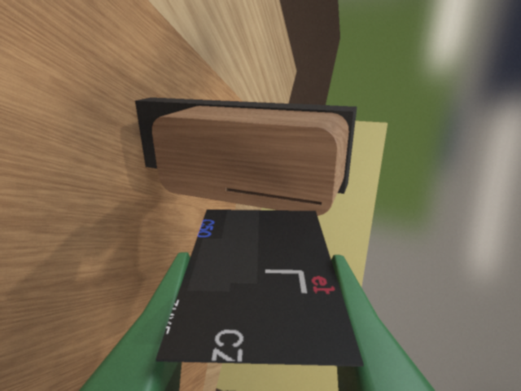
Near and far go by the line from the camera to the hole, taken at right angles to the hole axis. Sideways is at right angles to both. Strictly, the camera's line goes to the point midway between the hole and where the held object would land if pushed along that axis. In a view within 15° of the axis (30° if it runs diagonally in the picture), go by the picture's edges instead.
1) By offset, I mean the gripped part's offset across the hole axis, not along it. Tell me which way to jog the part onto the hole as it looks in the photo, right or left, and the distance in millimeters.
Left, 1 millimeter
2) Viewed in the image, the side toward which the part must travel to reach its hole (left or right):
Left
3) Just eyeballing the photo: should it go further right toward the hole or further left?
It should go further left.
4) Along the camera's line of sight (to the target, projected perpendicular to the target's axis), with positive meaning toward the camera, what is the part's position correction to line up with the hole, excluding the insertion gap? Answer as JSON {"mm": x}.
{"mm": -1}
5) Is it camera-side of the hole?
Yes.
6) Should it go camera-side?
No.
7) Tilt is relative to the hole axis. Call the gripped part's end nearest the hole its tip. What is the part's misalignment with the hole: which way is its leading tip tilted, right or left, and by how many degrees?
Left, 17 degrees
